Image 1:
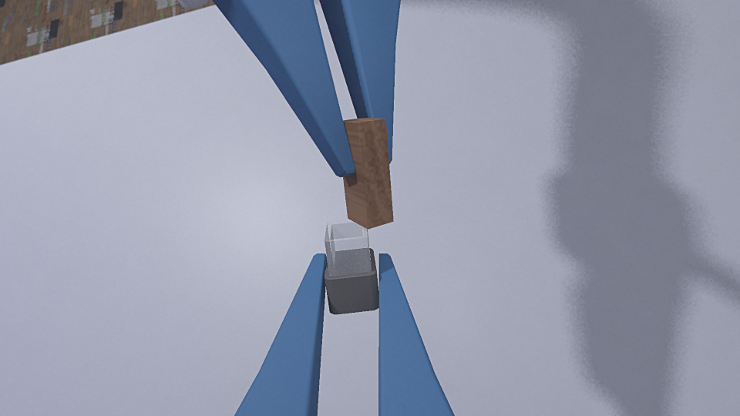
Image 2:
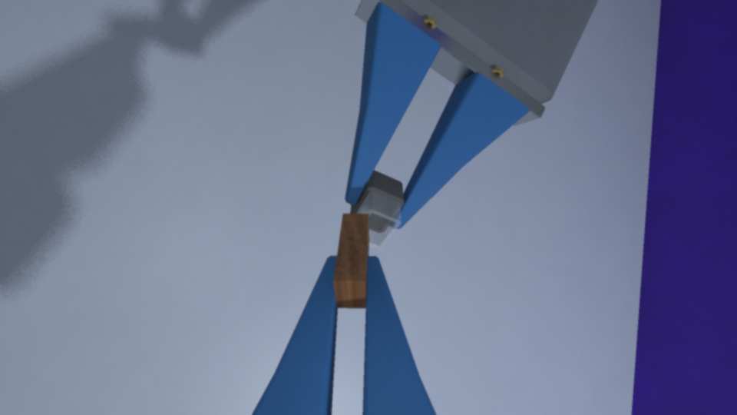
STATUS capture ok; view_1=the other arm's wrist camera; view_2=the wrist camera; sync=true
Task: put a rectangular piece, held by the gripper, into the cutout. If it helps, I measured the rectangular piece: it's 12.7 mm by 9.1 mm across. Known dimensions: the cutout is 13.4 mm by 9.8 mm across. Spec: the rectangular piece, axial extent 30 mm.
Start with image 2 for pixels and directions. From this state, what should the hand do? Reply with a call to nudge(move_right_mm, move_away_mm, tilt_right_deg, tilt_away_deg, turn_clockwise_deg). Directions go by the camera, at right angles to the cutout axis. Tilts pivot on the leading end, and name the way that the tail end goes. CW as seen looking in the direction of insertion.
nudge(7.0, 3.1, 0, 0, 28)
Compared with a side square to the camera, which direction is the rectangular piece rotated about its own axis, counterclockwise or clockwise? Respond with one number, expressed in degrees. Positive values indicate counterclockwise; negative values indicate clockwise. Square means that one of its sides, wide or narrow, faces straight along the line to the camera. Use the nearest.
6.4
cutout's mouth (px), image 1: (346, 229)
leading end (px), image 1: (370, 219)
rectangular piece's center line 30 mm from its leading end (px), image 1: (360, 121)
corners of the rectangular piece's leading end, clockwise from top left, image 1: (347, 218), (371, 211), (393, 221), (367, 229)
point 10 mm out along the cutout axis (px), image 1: (342, 198)
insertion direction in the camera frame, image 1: [0.09, 0.94, 0.31]
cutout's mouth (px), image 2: (375, 230)
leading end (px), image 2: (356, 227)
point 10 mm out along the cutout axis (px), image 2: (374, 249)
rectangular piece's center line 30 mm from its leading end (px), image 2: (350, 293)
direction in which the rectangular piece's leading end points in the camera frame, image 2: [0.03, -0.61, 0.79]
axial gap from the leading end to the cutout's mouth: 2.3 mm
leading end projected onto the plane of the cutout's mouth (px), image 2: (356, 223)
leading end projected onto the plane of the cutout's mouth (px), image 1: (370, 226)
